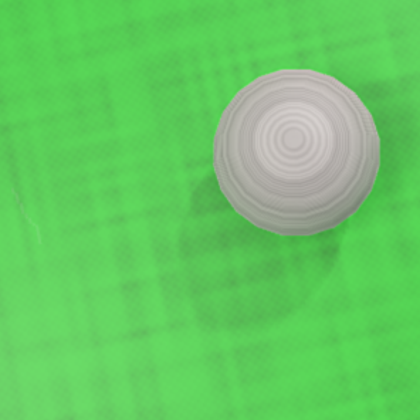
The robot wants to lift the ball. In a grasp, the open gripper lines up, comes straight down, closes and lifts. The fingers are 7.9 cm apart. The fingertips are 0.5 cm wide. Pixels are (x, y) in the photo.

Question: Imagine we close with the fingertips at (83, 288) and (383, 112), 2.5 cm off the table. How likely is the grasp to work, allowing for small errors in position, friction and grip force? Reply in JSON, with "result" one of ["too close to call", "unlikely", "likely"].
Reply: {"result": "too close to call"}
